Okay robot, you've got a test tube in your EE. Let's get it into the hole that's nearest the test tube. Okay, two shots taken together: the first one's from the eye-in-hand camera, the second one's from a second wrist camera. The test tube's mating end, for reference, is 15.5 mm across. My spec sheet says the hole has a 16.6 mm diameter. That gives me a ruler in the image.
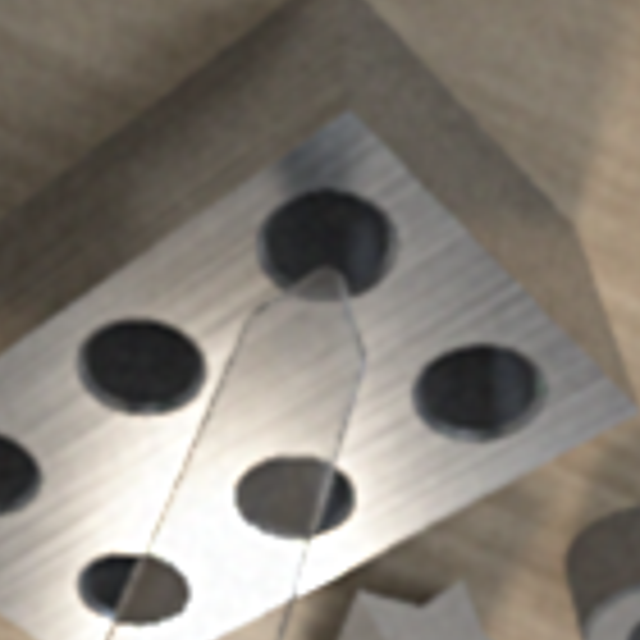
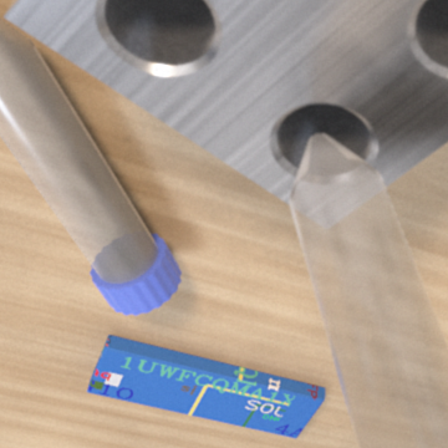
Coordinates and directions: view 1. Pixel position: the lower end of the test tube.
[329, 280]
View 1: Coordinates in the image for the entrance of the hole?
[326, 247]
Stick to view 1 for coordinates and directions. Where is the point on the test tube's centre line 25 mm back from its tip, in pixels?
[279, 412]
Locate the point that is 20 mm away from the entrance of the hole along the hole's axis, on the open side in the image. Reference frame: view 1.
[333, 351]
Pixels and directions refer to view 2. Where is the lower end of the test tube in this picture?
[319, 142]
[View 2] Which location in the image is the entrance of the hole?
[324, 145]
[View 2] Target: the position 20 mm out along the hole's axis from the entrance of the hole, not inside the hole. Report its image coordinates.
[317, 226]
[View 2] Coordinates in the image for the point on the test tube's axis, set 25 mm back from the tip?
[353, 243]
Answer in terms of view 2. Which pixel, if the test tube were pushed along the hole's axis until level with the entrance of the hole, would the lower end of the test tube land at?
[320, 131]
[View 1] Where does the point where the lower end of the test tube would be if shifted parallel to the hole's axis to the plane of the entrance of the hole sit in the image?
[328, 266]
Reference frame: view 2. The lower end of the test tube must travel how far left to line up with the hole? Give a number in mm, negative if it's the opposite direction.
-0.9
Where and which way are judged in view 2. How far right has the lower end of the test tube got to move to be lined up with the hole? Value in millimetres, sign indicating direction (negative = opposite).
0.9
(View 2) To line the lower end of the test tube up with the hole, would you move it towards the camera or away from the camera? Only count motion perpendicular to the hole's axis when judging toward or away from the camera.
away
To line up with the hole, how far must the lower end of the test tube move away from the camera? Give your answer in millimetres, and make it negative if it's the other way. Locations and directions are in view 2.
3.1
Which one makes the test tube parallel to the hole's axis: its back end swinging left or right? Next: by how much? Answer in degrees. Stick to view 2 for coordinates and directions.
15° left
